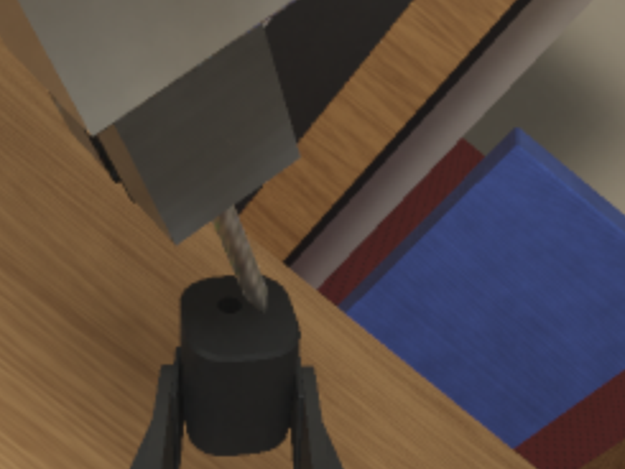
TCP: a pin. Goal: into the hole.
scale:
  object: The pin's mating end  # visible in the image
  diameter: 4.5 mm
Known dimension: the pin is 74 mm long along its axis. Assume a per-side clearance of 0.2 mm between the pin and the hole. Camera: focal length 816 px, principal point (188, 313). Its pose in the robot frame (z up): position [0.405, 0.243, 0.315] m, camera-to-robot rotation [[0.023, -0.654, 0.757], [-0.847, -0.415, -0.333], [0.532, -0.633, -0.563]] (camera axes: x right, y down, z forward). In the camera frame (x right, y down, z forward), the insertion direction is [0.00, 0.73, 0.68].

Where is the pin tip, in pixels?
(264, 312)
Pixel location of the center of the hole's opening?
(229, 305)
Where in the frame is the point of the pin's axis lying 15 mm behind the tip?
(245, 266)
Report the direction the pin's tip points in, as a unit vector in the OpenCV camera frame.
[0.31, 0.56, 0.77]
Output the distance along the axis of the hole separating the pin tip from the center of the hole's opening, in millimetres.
0.6
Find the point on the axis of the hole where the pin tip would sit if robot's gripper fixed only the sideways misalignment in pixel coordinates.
(229, 302)
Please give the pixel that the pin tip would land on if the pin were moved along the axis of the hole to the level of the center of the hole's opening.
(264, 315)
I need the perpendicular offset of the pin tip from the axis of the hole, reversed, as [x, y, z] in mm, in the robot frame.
[2.8, 5.8, -3.5]
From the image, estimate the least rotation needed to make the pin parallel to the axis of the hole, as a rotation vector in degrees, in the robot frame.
[17, 10, -5]
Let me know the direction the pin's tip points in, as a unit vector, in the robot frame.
[0.22, -0.75, -0.63]
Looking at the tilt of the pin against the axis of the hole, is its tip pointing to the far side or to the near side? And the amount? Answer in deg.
13 deg to the far side
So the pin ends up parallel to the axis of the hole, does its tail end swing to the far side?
Yes
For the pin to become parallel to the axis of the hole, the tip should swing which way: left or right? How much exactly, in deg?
17 deg left
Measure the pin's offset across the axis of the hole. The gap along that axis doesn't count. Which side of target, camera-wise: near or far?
Near.
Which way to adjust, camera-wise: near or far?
Far.
